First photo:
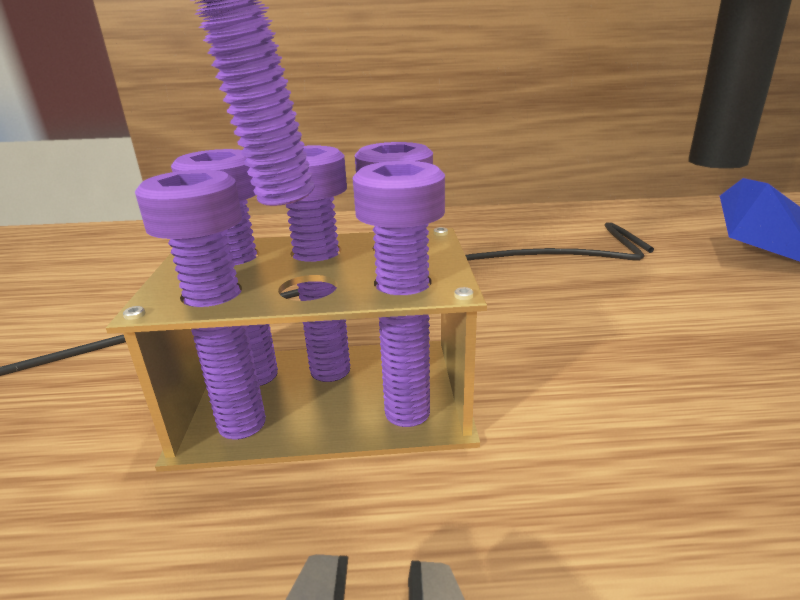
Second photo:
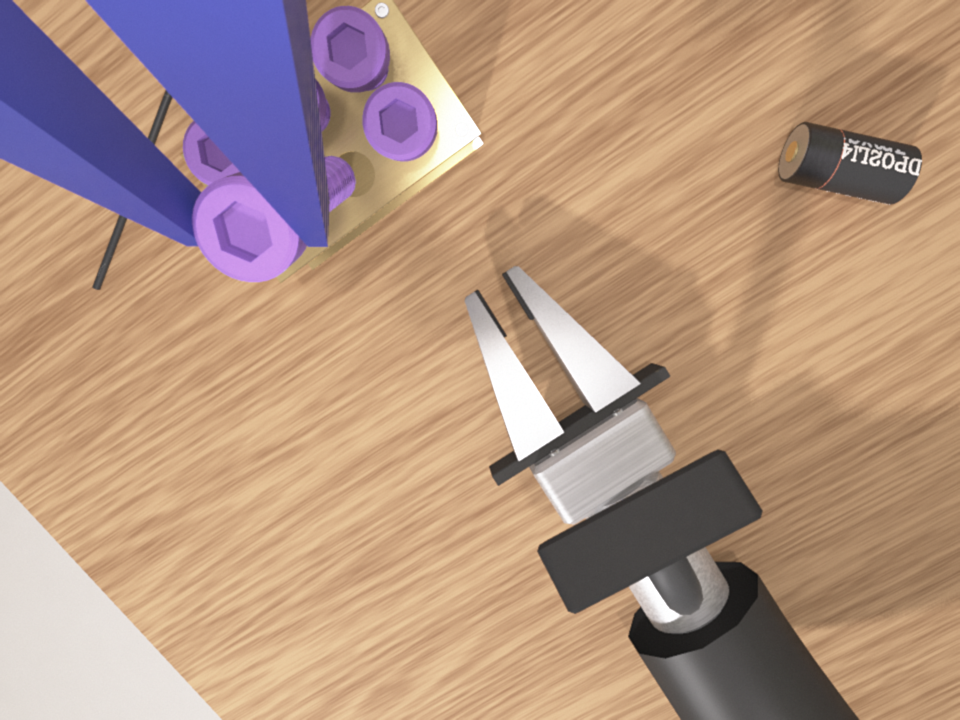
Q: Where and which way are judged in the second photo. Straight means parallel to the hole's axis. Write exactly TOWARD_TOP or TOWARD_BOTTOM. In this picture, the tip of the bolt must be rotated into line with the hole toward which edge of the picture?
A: TOWARD_BOTTOM
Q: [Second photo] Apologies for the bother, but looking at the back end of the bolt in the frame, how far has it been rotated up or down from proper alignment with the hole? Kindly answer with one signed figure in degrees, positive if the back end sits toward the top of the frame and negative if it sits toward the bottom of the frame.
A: -10°
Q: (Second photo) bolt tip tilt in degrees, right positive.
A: 2
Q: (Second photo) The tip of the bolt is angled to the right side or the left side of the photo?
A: It is angled to the right side.
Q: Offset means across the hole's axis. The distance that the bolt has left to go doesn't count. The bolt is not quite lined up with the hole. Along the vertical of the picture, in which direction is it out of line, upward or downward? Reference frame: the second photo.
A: Downward
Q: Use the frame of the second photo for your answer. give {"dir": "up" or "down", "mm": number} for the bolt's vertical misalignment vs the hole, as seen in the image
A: {"dir": "down", "mm": 2.4}
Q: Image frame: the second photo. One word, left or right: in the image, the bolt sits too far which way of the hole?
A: left
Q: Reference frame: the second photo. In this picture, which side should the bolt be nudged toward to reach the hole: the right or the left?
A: It should be nudged toward the right.
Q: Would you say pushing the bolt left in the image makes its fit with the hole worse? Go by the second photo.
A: Yes
